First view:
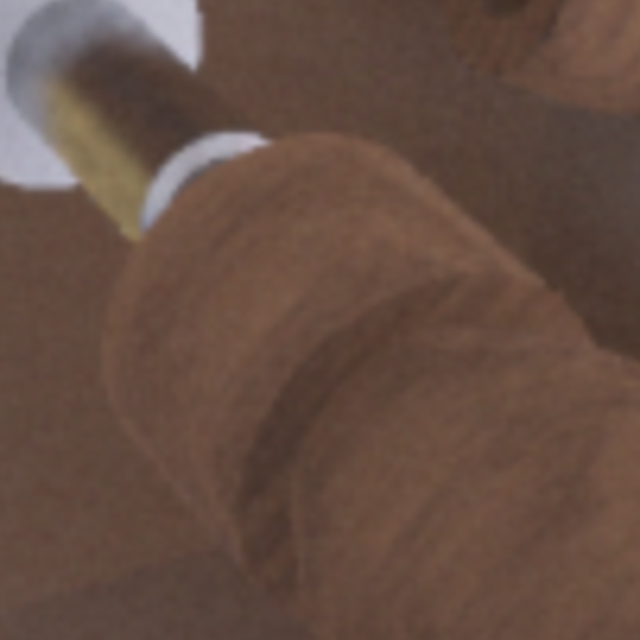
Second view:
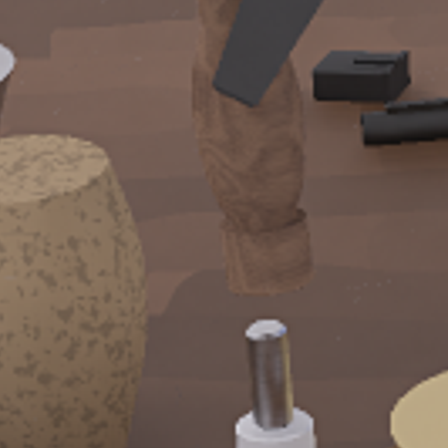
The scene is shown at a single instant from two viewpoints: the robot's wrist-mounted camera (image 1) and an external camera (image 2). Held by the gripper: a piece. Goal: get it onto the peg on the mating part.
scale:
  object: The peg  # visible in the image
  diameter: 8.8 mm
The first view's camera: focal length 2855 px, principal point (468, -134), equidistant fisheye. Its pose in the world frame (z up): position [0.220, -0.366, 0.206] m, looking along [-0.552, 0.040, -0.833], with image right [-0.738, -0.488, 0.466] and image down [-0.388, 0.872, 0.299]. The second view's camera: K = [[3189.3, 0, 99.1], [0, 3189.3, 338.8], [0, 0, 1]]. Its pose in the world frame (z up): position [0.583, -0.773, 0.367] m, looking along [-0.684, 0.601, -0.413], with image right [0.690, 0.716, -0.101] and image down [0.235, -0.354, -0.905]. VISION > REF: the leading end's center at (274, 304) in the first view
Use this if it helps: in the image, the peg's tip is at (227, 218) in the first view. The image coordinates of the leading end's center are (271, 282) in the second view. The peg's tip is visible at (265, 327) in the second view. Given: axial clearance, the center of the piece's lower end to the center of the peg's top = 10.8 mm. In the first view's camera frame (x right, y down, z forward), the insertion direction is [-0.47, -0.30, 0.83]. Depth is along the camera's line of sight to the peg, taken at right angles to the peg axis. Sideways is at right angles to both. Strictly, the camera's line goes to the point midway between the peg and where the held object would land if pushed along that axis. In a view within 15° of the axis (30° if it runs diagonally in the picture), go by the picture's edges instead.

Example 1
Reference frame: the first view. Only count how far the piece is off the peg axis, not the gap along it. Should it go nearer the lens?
No
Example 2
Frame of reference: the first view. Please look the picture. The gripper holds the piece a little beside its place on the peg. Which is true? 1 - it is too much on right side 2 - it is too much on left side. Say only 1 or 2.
2
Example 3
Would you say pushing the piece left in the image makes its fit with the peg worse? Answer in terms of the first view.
Yes
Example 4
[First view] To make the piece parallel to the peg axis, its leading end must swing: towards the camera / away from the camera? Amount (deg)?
Away, 6 degrees
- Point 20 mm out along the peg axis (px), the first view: (403, 395)
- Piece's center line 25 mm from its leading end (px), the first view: (562, 596)
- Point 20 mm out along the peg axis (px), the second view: (258, 240)
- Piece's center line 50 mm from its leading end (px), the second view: (240, 53)
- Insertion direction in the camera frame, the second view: [0.10, 0.91, 0.41]
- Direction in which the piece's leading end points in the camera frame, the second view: [0.15, 0.94, 0.32]
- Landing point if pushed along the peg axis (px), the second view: (275, 328)
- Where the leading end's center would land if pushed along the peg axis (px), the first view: (186, 213)
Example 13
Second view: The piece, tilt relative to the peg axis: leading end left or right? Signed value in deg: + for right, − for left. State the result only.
+3
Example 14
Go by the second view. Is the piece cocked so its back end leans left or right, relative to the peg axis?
Left
